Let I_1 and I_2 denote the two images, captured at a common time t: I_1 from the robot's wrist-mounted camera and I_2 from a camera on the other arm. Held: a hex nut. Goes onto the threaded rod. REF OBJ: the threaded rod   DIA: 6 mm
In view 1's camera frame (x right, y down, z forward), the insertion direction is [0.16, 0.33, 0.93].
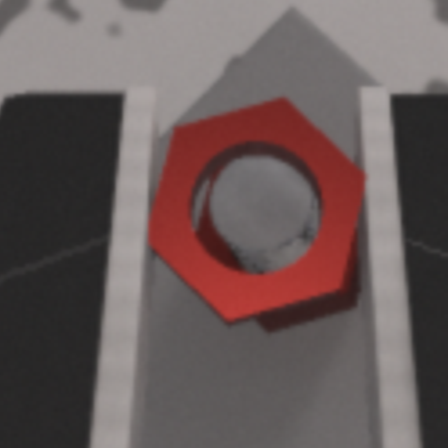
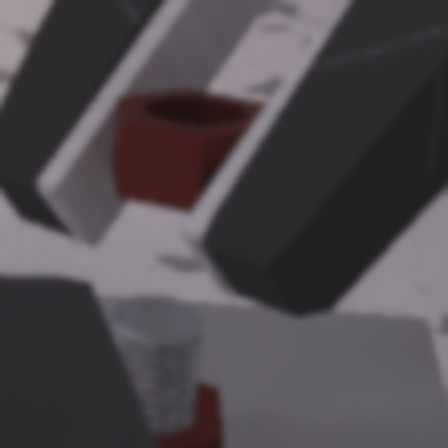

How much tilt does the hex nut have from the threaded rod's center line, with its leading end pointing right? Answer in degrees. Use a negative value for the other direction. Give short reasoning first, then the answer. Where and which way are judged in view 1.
Leading end at (256, 219)
10 mm back along its center line: (256, 194)
If it were straight, that would be at (221, 168)
The difference has a component of 34.3 px right
At about 21.73 px/mm, that's 34.3 / 21.73 = 1.6 mm
Its tail end leans asin(1.6 / 10) = 9° that way, so its leading end points left
Final answer: -9
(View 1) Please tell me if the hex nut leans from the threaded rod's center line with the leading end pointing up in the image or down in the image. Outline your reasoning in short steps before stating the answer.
Leading end at (256, 219)
10 mm back along its center line: (256, 194)
If it were straight, that would be at (221, 168)
The difference has a component of 26.4 px down in the image
At about 21.4 px/mm, that's 26.4 / 21.4 = 1.2 mm
Its tail end leans asin(1.2 / 10) = 7° that way, so its leading end points up in the image
Final answer: up
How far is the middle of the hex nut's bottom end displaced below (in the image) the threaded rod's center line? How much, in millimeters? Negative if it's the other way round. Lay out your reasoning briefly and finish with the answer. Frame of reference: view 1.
Leading end at (256, 219), threaded rod at (261, 199)
Gap along the axis ≈ 7.7 mm
Pushed straight on, it lands at (278, 251)
Its miss has a component of 52.9 px down in the image
Scale that way ≈ 17.94 px/mm
Offset = 52.9 / 17.94 = 2.9 mm
Final answer: 2.9
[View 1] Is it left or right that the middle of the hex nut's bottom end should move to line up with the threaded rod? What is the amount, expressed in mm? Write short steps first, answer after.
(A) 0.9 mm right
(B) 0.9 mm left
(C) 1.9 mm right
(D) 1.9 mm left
Leading end at (256, 219), threaded rod at (261, 199)
Gap along the axis ≈ 7.7 mm
Pushed straight on, it lands at (278, 251)
Its miss has a component of 16.9 px right
Scale that way ≈ 18.12 px/mm
Offset = 16.9 / 18.12 = 0.9 mm
Final answer: B
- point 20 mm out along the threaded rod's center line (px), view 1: (192, 92)
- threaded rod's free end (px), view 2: (157, 316)
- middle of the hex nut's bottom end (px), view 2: (190, 190)
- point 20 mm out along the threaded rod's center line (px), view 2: (190, 28)
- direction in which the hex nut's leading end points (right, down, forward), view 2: [-0.03, 0.96, 0.29]
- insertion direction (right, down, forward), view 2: [-0.05, 0.88, 0.47]
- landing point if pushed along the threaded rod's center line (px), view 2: (177, 295)
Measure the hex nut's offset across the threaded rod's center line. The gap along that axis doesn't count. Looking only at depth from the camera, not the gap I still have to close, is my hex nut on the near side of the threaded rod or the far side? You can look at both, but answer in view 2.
It's on the far side.
